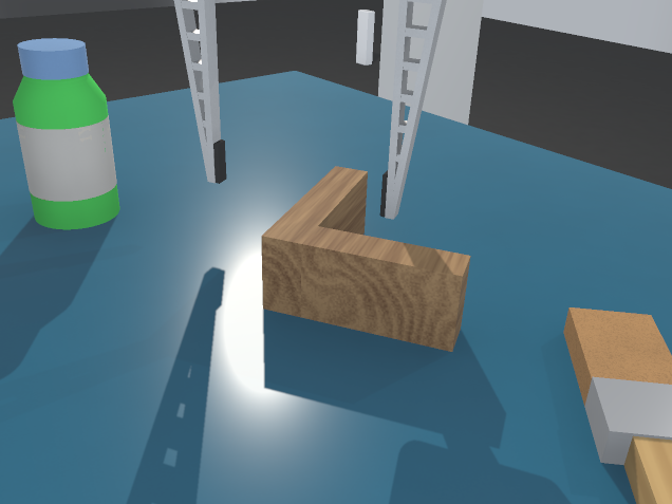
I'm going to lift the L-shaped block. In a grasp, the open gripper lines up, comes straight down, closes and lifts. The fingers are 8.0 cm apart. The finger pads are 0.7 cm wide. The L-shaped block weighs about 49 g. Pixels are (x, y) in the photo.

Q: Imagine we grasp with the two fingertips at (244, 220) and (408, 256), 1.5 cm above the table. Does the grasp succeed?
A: Yes
